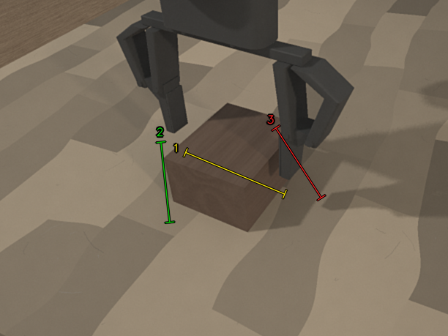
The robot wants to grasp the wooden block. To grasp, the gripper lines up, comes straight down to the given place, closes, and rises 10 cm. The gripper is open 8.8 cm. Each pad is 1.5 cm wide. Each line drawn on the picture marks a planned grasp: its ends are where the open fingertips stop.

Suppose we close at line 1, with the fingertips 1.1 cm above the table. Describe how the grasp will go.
It's held firmly, and lifts cleanly.
